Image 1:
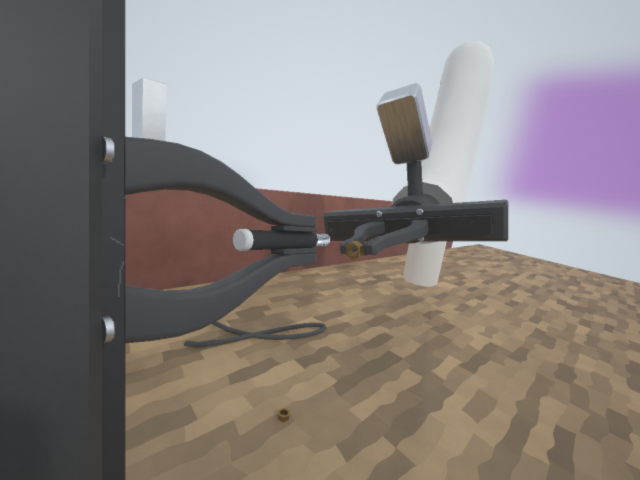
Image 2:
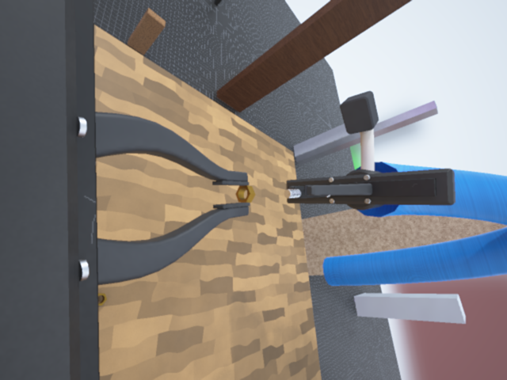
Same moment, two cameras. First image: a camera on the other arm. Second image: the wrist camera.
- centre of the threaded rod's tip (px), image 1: x=325, y=239
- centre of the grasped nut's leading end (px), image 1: x=352, y=251
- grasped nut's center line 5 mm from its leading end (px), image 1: x=357, y=249
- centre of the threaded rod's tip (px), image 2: x=287, y=193
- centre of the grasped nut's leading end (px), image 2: x=248, y=194
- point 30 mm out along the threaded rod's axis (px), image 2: x=255, y=194
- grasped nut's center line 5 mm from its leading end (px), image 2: x=242, y=193
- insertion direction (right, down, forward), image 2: [0.70, -0.01, 0.71]
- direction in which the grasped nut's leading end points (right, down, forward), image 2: [0.62, 0.12, 0.78]
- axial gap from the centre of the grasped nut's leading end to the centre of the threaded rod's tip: 29.5 mm
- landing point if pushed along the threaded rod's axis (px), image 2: x=279, y=193
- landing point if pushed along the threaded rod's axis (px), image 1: x=325, y=252
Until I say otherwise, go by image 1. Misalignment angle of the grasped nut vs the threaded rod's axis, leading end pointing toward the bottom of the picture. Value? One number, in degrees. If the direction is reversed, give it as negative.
+6
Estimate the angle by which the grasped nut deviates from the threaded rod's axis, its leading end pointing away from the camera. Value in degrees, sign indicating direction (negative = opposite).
+8
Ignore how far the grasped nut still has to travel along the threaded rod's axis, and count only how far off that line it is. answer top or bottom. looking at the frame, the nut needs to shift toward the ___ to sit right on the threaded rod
top
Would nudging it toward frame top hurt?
No
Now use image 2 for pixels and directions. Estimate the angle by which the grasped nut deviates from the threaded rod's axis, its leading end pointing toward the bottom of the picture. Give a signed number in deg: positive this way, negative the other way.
+7
